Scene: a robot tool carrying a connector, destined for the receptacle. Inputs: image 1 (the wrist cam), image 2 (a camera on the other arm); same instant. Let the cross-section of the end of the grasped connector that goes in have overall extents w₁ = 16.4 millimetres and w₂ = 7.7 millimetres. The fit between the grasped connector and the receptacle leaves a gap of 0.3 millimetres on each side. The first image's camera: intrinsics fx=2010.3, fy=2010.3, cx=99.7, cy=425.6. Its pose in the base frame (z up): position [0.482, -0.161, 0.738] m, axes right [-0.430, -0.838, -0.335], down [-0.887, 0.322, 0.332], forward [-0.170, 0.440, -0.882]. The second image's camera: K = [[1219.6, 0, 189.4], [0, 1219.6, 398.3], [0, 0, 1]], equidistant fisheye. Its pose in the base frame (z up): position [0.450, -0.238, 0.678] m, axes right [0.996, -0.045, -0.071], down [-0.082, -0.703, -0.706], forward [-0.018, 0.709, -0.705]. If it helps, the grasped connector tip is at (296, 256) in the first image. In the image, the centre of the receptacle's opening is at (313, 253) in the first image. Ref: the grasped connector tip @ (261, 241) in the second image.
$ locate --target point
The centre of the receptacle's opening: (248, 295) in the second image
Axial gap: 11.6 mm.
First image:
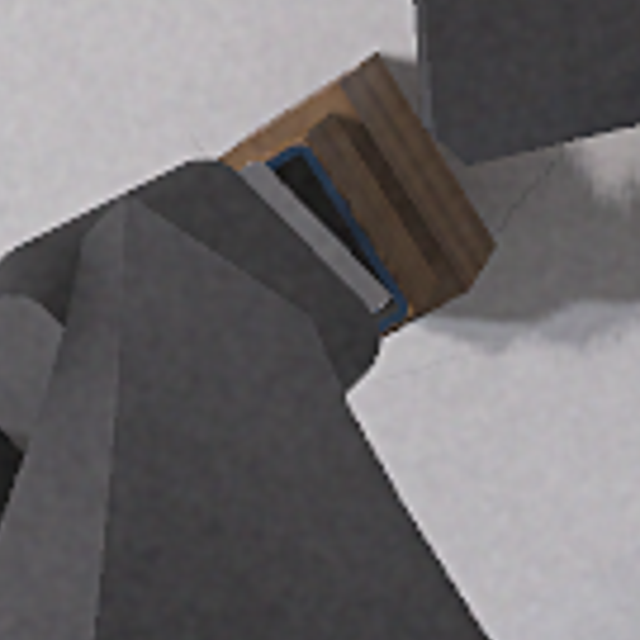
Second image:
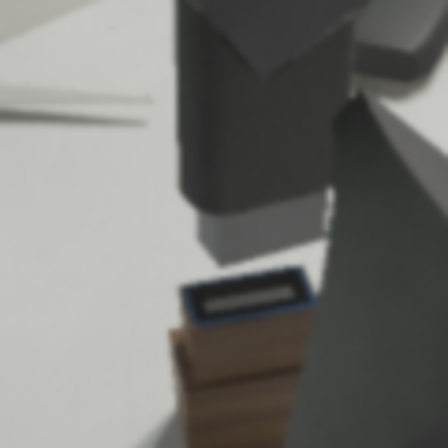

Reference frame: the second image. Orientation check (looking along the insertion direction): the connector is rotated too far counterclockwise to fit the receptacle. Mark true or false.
True

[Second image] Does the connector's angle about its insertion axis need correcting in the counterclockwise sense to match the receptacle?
No.

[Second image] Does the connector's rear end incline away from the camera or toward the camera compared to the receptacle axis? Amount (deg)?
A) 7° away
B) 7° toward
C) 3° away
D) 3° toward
C

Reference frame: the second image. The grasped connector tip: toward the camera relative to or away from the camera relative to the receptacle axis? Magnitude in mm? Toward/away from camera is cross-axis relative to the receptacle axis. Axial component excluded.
Toward, 2.3 mm

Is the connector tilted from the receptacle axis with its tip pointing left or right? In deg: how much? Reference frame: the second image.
Left, 3°

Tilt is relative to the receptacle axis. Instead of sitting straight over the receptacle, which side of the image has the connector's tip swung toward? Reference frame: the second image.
Left

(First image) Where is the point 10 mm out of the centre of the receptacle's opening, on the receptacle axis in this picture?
(286, 282)

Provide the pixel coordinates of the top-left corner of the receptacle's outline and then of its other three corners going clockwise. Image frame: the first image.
(227, 197), (301, 151), (400, 309), (325, 351)

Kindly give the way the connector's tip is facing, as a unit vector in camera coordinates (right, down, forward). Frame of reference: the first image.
[0.40, -0.29, 0.87]

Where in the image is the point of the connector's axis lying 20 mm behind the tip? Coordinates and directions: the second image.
(264, 115)

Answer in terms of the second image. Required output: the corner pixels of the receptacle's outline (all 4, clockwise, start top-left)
(186, 287), (298, 267), (312, 303), (197, 323)

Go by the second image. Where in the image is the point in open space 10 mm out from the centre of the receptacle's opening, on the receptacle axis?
(246, 241)

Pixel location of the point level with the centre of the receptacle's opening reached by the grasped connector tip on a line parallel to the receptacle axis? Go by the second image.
(263, 304)

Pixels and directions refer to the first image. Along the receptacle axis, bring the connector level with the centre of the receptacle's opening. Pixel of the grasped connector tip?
(328, 224)

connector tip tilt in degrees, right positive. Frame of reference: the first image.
4
